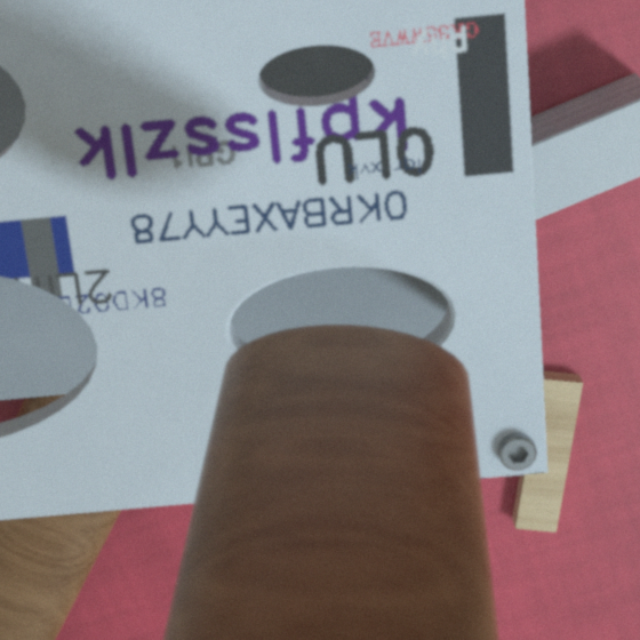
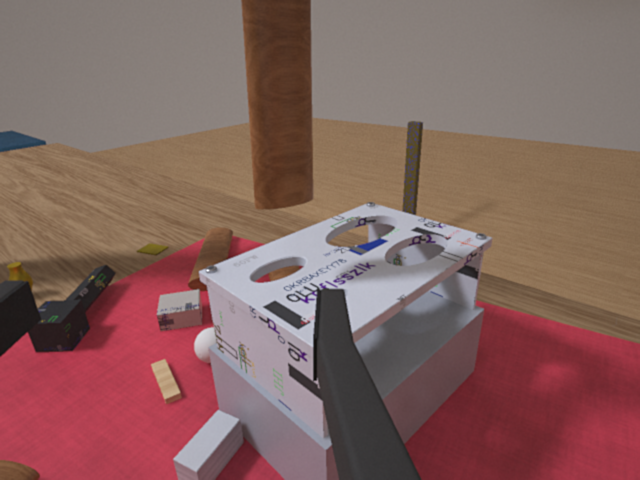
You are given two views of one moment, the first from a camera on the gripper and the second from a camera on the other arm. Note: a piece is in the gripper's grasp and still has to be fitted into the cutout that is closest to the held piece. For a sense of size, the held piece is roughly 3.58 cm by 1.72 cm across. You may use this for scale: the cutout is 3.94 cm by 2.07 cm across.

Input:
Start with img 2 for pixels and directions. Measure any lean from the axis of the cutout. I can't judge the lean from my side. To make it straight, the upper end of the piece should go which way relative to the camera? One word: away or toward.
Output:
toward

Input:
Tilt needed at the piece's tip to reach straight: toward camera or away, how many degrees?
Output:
Away, 4°

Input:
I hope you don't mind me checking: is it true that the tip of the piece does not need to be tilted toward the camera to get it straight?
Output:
Yes

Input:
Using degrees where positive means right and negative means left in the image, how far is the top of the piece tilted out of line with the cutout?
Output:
2°

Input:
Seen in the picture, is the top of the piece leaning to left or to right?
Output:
right

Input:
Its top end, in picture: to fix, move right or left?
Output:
left

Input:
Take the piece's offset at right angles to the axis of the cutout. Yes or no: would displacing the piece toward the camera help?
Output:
No

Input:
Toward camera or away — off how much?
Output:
8 mm toward the camera.

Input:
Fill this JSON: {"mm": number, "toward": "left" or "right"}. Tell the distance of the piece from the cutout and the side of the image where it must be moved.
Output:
{"mm": 6, "toward": "left"}

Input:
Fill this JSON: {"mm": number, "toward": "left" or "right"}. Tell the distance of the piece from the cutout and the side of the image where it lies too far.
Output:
{"mm": 6, "toward": "right"}
